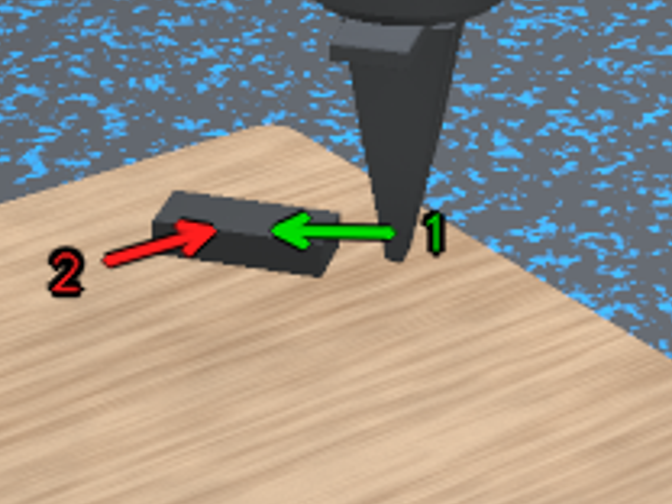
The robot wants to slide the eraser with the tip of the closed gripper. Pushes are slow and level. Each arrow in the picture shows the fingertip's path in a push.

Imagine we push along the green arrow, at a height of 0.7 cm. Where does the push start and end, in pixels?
From [389, 232] to [278, 230]

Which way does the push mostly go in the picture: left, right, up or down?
left

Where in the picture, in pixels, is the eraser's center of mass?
[246, 233]

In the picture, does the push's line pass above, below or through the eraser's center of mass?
Through it

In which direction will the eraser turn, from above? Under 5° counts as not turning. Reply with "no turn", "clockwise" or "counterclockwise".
no turn
